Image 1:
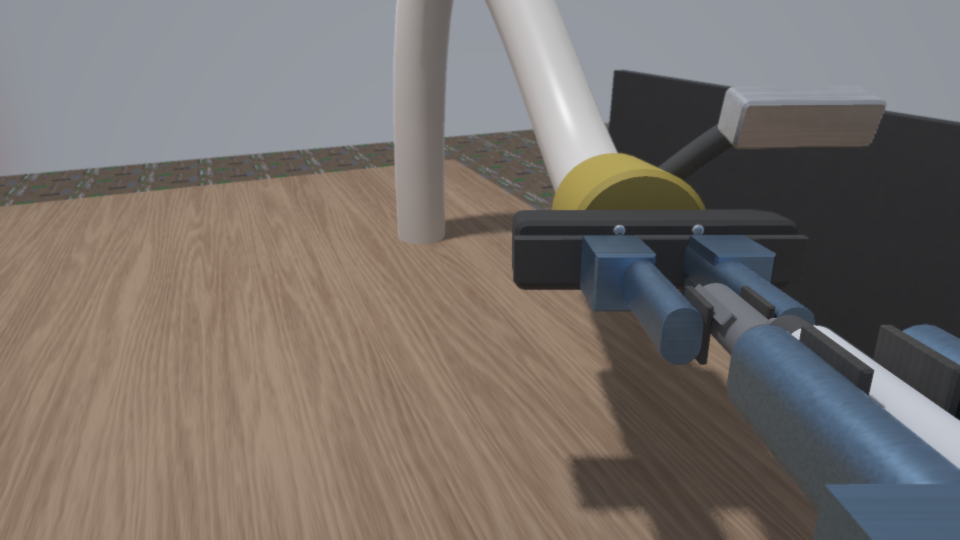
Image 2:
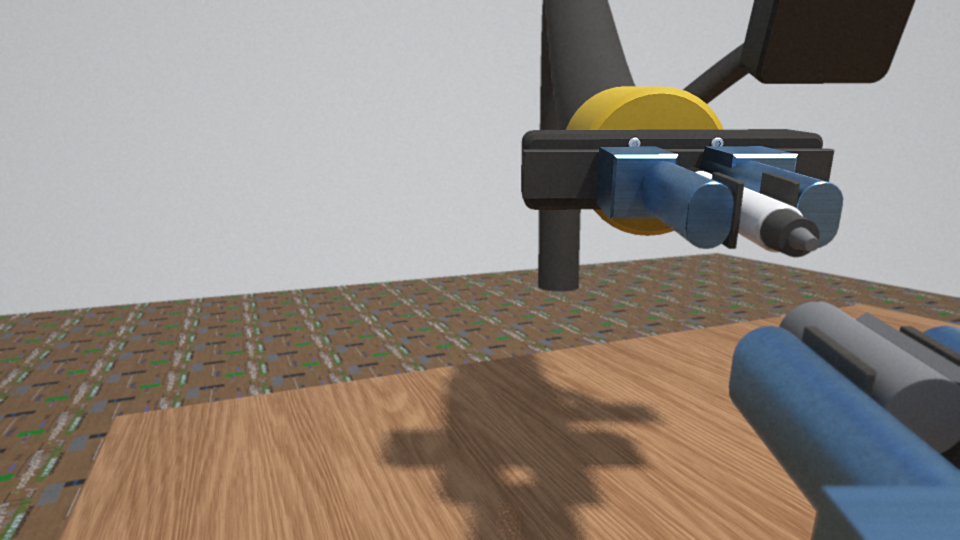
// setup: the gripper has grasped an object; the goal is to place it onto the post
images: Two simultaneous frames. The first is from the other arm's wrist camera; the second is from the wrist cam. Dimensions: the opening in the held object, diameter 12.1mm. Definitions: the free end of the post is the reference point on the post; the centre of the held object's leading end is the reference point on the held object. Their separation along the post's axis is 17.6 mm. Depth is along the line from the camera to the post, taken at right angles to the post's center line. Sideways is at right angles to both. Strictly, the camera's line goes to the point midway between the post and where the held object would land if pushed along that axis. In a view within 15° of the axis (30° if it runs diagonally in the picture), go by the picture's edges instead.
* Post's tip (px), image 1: [773, 324]
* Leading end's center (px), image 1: [761, 348]
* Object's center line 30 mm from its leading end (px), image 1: [718, 309]
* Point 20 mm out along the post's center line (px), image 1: [738, 295]
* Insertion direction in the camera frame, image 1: [0.00, 0.30, -0.95]
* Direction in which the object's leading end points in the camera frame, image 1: [0.01, 0.30, -0.95]
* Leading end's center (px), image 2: [810, 332]
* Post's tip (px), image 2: [812, 244]
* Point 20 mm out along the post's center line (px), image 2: [864, 270]
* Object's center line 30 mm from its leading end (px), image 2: [904, 404]
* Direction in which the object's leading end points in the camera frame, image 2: [0.01, -0.30, 0.95]
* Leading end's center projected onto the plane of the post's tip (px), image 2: [772, 303]
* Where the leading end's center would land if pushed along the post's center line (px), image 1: [793, 379]
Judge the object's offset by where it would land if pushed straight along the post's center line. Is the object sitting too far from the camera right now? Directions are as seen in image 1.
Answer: Yes
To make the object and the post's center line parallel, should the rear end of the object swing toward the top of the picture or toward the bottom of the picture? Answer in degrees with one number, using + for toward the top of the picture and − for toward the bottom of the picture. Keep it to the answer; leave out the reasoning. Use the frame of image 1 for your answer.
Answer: 0
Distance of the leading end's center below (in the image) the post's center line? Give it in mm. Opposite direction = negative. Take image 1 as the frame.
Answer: 7
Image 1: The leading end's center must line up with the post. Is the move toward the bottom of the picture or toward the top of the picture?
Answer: Up
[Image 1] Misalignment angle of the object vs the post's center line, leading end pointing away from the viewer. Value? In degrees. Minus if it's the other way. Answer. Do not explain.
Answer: 0
